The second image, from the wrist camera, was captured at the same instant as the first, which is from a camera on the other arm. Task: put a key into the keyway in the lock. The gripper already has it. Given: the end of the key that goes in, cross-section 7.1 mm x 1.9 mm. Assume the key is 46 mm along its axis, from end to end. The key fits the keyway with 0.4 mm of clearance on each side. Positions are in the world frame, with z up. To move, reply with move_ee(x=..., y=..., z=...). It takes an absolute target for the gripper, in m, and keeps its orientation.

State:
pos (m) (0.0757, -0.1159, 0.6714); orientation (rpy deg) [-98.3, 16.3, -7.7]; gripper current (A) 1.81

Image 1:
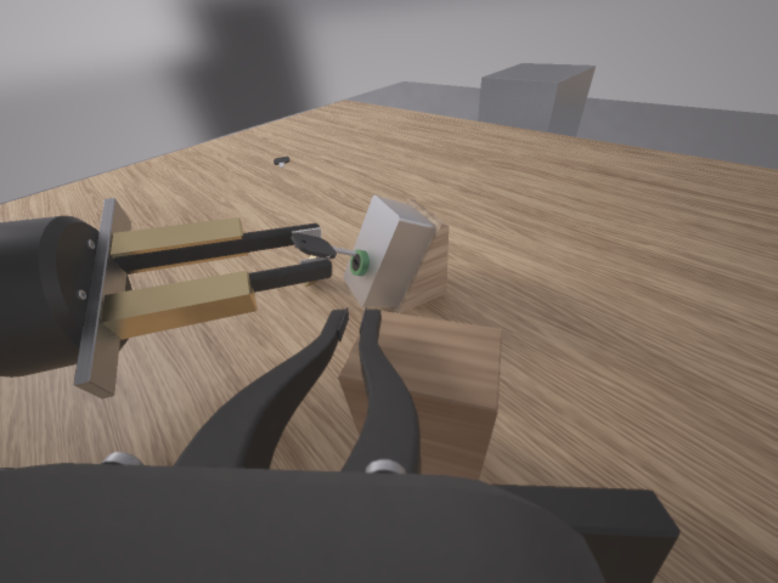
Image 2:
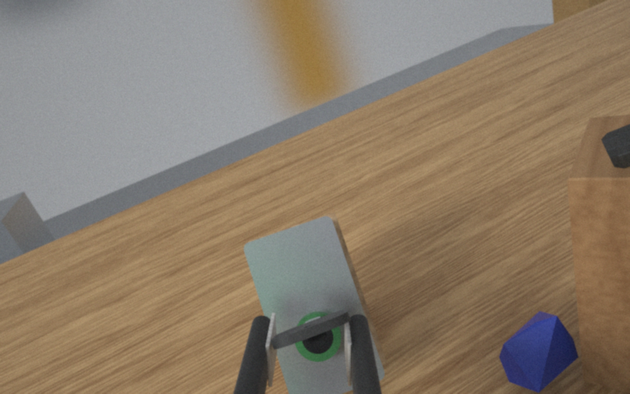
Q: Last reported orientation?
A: [-98.3, 16.3, -7.7]

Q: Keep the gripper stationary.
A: move_ee(x=0.0757, y=-0.1159, z=0.6714)
